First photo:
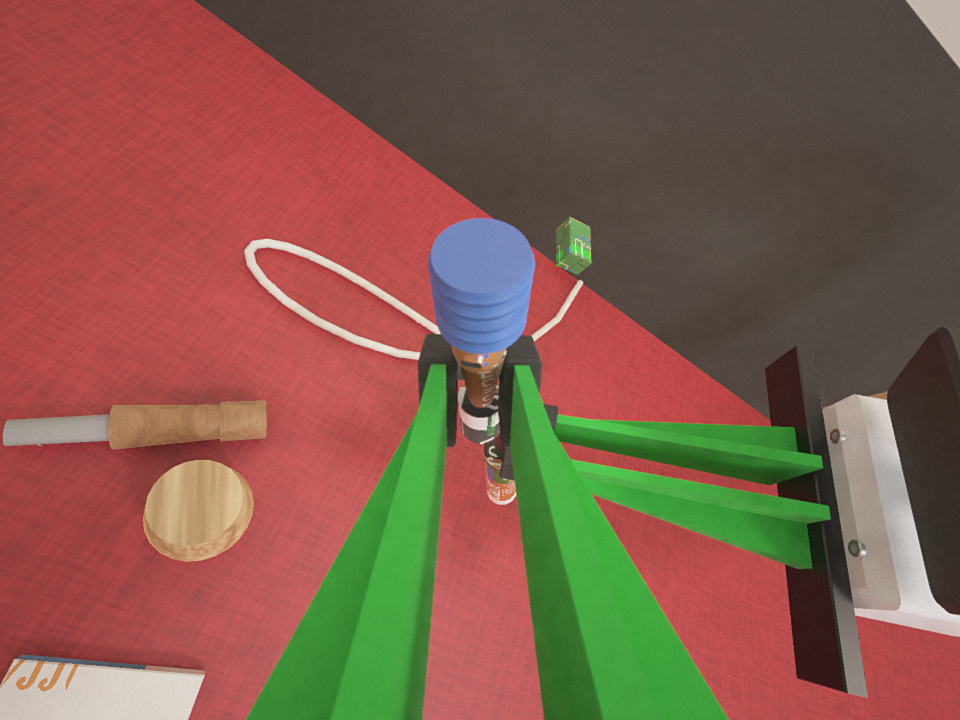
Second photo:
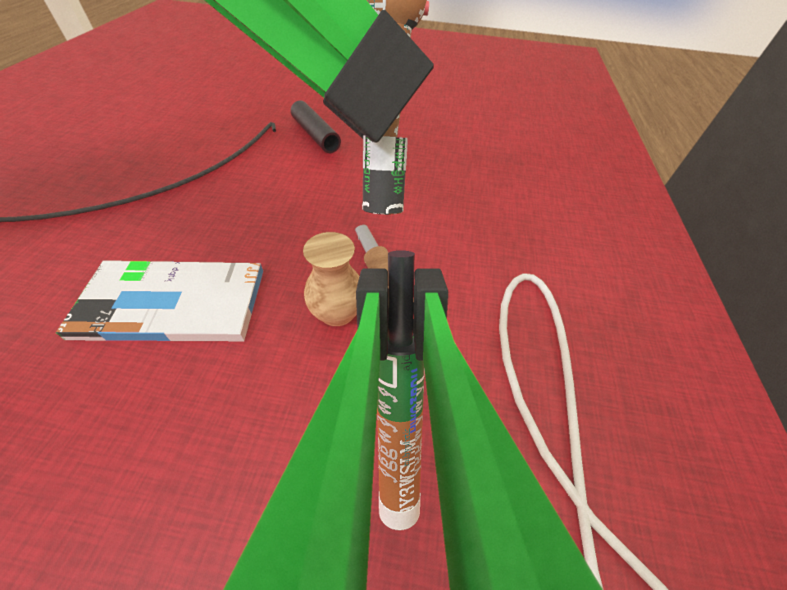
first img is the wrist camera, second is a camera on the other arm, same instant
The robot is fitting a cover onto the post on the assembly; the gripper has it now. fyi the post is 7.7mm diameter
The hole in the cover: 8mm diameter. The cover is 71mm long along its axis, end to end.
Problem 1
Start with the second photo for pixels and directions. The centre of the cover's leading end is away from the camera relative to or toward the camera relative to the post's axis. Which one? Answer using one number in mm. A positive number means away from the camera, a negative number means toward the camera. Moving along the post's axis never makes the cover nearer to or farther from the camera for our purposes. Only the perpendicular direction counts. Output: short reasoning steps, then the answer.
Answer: The second photo: leading end at [382, 210], post at [401, 253]
The first photo: leading end at [481, 425], post at [506, 424]
Let g be the gap along the axis, d the offset away from the second photo's camera, and s the offset to the right in the second photo
s ≈ -5.3 mm
In the second photo it looks 12.3 mm out along the axis: 0.97 g + 0.26 d + 0.01 s = 12.3
In the first photo it looks -7.5 mm across the axis (right is positive): -1.0 d + 0.09 s = -7.5
Solving: g = 10.9 mm, d = 7.0 mm
=> 7.0
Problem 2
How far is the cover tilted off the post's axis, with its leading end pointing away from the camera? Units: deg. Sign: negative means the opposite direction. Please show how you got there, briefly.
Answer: If it were straight, the cover would be seen about 82° from end-on
It's seen about 80° from end-on
Its tail end leans 82 - 80 = 2° toward the camera, so its leading end points away from the camera
=> 2
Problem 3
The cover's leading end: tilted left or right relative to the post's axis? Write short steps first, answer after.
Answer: Leading end at [382, 210]
30 mm back along its center line: [387, 93]
If it were straight, that would be at [381, 93]
The difference has a component of 5.9 px right
At about 3.86 px/mm, that's 5.9 / 3.86 = 1.5 mm
Its tail end leans asin(1.5 / 30) = 3° that way, so its leading end points left
=> Left
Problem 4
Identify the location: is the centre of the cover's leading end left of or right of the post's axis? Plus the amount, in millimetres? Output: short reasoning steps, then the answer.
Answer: Leading end at [382, 210], post at [401, 253]
Gap along the axis ≈ 10.9 mm
Pushed straight on, it lands at [383, 247]
Its miss has a component of 17.9 px left
Scale that way ≈ 3.4 px/mm
Offset = 17.9 / 3.4 = 5.3 mm
=> Left, 5.3 mm
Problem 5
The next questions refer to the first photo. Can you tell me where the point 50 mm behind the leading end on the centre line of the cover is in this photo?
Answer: [481, 330]
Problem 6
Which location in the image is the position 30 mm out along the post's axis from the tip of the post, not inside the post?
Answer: [509, 386]
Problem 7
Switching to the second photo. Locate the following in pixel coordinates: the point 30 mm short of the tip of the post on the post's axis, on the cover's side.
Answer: [402, 138]
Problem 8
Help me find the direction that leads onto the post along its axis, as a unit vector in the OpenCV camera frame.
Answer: [0.00, 0.93, 0.38]
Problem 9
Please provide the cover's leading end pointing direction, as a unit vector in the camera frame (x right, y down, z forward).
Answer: [-0.05, 0.92, 0.40]
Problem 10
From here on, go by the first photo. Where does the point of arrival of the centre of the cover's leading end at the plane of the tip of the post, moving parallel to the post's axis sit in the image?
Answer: [481, 436]
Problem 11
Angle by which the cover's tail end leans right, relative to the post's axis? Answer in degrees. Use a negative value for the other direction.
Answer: 2
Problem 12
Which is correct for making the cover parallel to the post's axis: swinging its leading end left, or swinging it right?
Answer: Right
